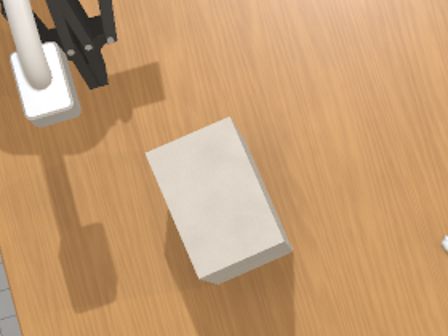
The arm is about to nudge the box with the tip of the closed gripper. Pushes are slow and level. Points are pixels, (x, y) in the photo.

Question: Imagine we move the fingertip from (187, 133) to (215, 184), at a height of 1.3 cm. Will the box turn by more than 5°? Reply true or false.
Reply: false

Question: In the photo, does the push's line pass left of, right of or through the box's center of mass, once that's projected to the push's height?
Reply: Through it

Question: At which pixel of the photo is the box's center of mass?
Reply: (223, 205)

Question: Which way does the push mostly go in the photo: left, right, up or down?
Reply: down
